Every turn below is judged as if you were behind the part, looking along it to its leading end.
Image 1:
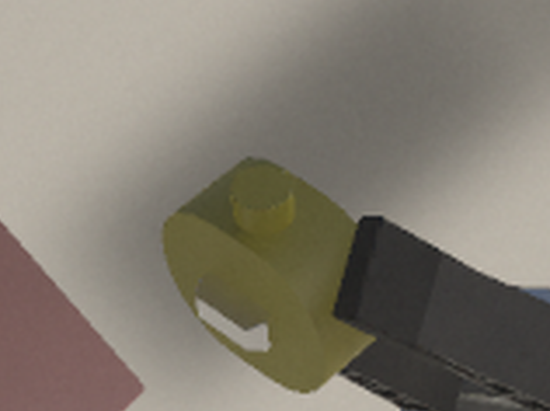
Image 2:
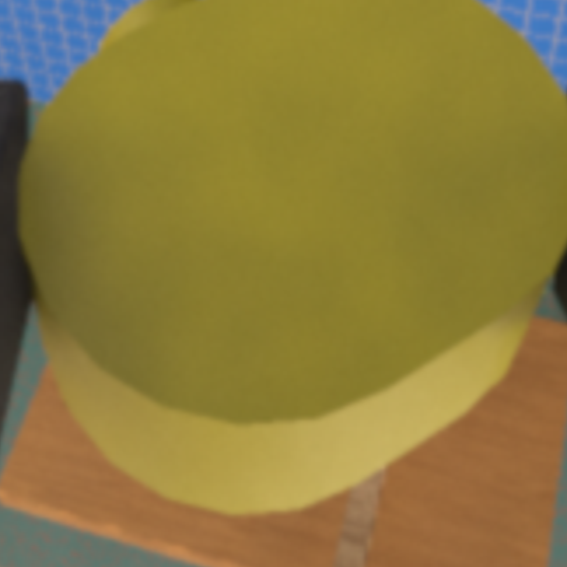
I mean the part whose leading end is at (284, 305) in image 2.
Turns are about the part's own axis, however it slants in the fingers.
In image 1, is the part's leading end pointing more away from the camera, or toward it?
toward
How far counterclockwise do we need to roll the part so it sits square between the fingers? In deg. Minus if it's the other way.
-32
